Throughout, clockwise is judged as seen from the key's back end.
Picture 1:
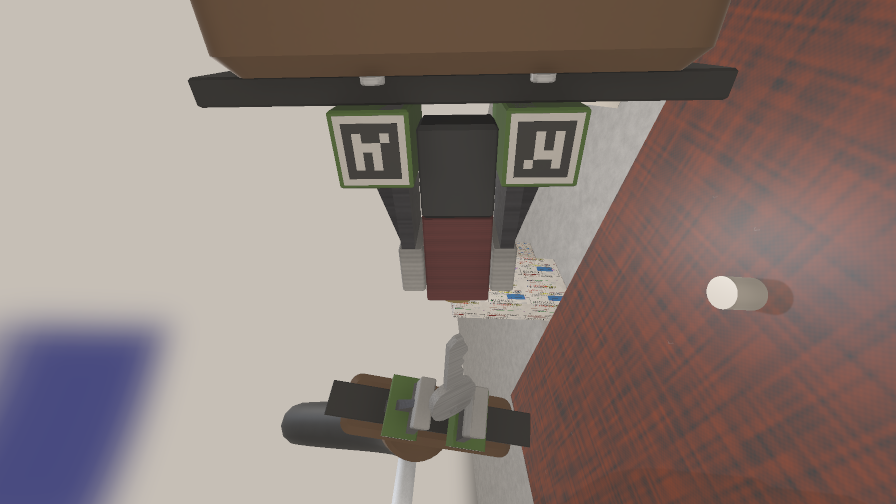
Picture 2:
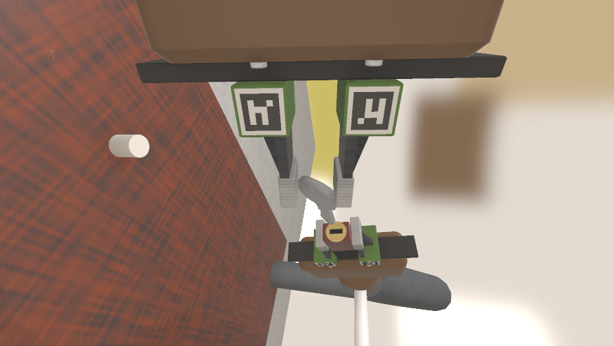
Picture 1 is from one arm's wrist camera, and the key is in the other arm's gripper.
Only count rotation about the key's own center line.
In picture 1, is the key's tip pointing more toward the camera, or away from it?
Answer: Toward
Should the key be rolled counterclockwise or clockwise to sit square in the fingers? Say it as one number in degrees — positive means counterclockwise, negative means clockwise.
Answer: +32
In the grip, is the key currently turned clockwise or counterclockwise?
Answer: Clockwise
